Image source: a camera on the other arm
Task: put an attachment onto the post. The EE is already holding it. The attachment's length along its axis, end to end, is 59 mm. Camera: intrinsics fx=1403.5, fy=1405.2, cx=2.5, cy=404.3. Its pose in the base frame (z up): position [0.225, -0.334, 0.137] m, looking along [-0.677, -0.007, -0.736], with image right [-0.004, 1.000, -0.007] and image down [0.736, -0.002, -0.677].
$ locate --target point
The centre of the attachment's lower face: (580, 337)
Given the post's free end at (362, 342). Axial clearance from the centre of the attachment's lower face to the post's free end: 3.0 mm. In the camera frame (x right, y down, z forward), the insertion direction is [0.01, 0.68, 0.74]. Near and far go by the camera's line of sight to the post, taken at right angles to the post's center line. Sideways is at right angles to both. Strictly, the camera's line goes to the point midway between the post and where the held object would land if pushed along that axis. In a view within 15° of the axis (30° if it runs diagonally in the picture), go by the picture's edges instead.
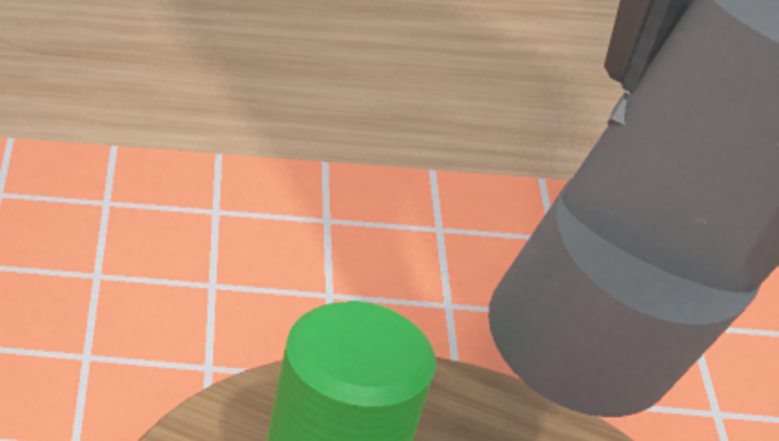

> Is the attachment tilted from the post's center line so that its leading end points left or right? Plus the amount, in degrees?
Left, 11 degrees
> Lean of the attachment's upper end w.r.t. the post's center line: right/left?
Right
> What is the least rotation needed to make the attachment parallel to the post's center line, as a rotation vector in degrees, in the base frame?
[8, -9, 0]
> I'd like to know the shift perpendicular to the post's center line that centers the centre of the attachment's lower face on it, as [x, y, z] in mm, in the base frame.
[-2.1, -31.2, 0.0]
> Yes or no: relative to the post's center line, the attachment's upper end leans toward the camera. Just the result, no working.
Yes
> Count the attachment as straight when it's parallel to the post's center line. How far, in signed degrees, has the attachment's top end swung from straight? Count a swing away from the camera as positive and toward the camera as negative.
-5°
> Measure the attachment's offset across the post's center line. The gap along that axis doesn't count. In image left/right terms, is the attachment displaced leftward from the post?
No
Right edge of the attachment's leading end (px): (672, 376)
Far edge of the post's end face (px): (378, 304)
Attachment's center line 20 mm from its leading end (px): (648, 251)
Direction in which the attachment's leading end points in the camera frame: [-0.12, 0.54, 0.83]
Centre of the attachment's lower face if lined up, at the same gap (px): (366, 328)
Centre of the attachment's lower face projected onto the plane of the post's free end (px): (574, 352)
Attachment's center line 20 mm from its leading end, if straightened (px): (623, 233)
